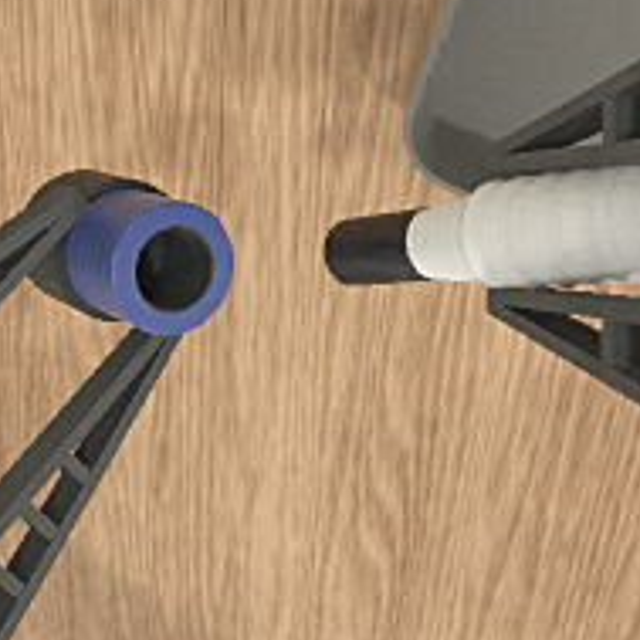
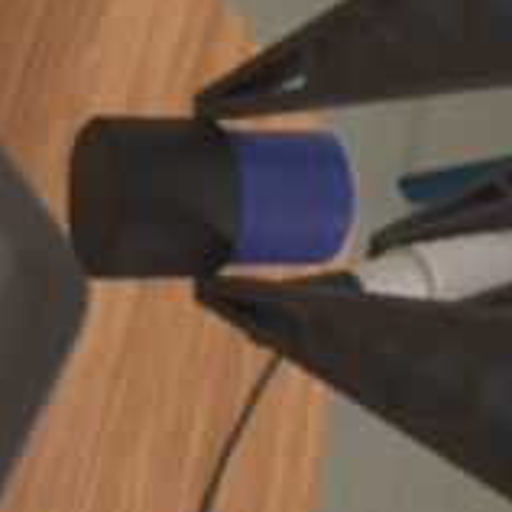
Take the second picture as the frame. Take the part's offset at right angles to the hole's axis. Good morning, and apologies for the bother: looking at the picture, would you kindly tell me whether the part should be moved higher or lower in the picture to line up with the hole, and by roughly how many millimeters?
Higher, by 18 mm
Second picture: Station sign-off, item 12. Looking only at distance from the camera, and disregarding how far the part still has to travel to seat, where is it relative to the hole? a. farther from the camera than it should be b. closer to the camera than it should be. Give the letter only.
a
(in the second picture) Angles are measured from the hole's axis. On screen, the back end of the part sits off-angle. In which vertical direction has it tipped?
Up
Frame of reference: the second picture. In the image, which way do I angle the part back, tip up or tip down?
Tip up
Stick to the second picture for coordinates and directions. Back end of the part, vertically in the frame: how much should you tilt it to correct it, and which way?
7°, down
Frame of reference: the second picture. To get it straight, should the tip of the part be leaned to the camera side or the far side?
Lean it 11° to the far side.
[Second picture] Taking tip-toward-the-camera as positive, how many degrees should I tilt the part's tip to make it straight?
-11 degrees
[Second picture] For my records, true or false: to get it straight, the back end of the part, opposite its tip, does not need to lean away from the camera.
True
